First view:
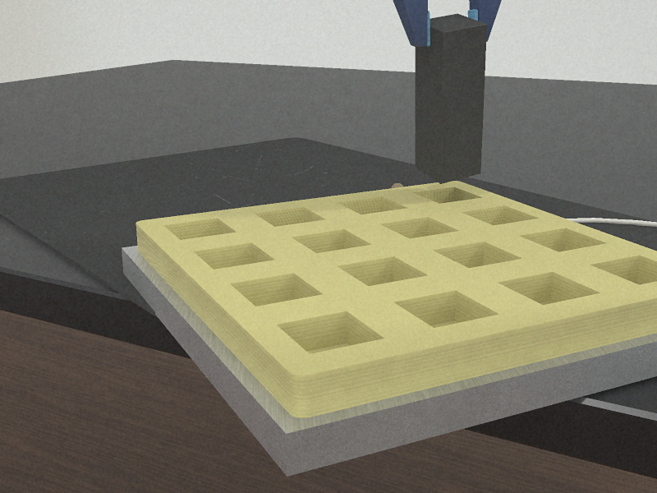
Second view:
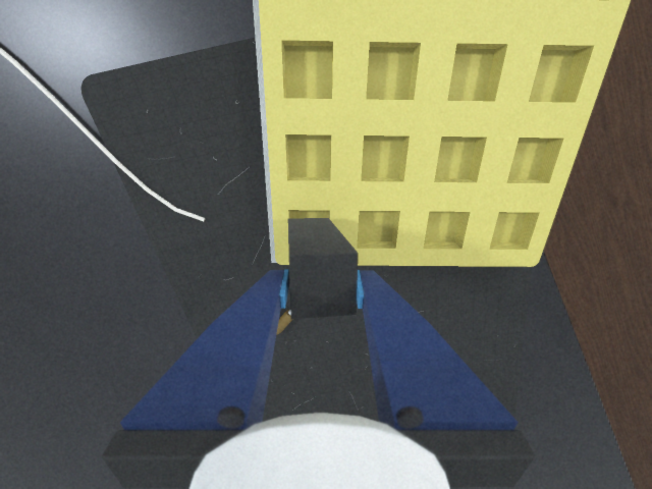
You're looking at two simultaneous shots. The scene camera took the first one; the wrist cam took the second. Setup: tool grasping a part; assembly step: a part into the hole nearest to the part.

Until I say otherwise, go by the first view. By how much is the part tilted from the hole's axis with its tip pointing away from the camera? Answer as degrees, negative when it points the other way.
12
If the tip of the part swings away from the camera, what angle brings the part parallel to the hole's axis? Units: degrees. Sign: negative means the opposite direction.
-12
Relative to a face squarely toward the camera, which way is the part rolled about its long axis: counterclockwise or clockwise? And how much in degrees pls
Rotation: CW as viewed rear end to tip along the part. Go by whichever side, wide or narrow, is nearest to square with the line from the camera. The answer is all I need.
Counterclockwise, 34°
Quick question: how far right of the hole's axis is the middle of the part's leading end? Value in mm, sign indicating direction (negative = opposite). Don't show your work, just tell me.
0
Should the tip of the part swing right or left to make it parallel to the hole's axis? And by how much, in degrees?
Left, 1°
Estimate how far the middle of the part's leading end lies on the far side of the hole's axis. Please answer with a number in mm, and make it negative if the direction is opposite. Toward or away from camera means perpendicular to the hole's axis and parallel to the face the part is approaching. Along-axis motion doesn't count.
0
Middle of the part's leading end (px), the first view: [447, 170]
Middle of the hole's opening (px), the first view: [447, 194]
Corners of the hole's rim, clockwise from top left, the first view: [412, 192], [454, 186], [482, 197], [439, 203]
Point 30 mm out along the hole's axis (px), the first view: [448, 145]
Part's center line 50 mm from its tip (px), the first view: [449, 90]
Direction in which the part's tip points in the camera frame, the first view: [0.05, 0.88, 0.48]
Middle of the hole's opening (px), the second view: [309, 229]
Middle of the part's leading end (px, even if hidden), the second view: [308, 237]
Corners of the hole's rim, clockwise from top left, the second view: [288, 210], [330, 210], [329, 248], [290, 247]
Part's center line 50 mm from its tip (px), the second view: [315, 258]
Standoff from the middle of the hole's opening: 15 mm
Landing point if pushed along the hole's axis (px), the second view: [309, 230]
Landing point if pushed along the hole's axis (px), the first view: [446, 194]
